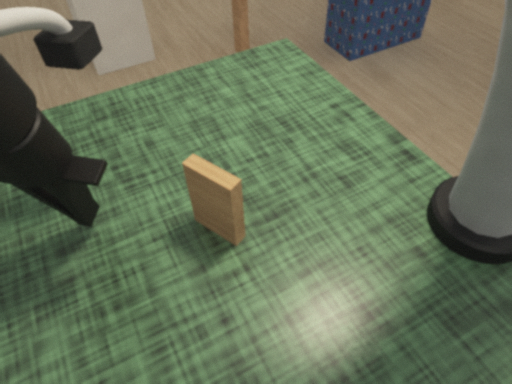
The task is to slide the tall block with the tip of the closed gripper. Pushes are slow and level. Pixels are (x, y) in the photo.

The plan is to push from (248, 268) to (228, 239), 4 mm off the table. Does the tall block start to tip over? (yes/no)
no
